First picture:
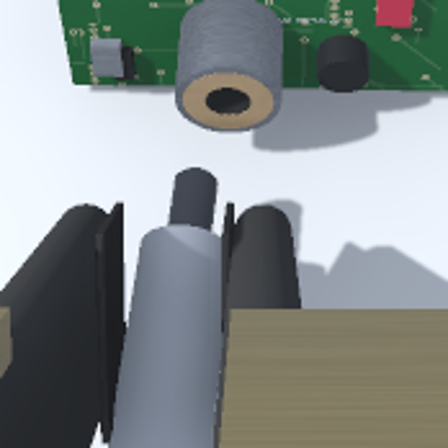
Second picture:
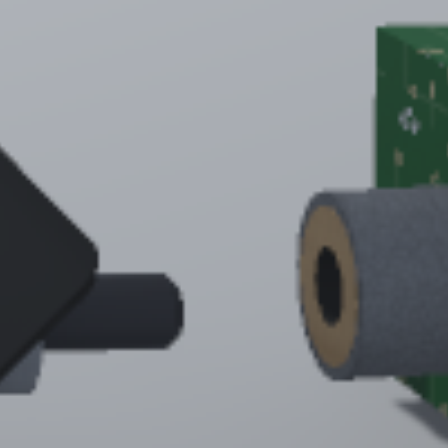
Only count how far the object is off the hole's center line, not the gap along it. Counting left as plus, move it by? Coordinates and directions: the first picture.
-3.4 mm
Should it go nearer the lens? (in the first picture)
Yes
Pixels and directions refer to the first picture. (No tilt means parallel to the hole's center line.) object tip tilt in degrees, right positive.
4
